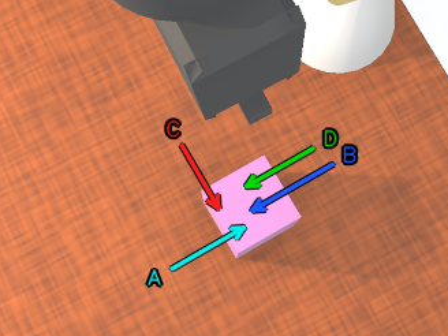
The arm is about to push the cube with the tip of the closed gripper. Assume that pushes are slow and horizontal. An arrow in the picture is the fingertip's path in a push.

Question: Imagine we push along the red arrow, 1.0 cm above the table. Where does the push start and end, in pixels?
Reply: From [182, 145] to [218, 207]

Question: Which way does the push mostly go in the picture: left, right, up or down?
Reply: down

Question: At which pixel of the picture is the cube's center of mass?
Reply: [249, 209]

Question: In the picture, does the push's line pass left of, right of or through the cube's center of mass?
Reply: Left of it

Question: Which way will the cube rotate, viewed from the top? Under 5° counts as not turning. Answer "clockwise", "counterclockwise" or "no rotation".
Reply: counterclockwise
